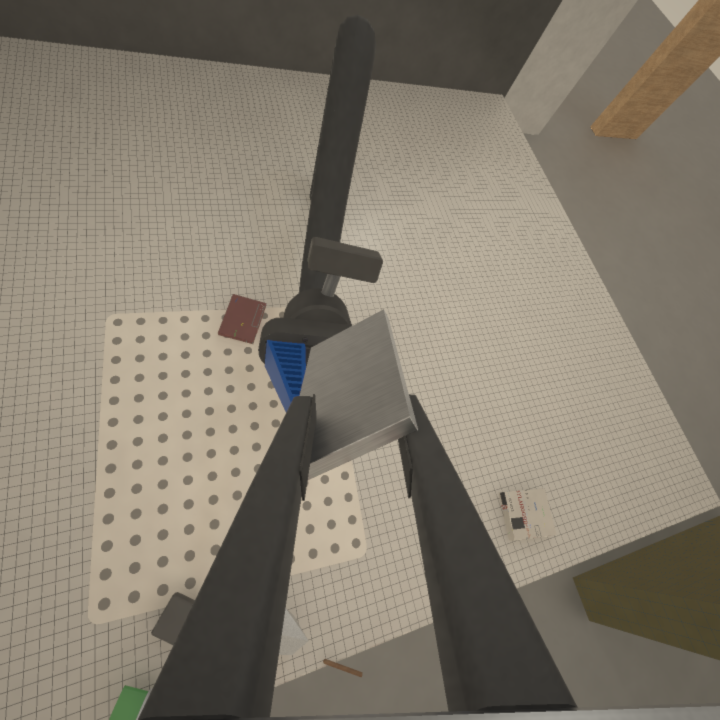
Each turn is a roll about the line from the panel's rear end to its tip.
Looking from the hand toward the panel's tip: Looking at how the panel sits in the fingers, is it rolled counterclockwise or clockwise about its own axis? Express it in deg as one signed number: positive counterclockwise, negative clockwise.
29
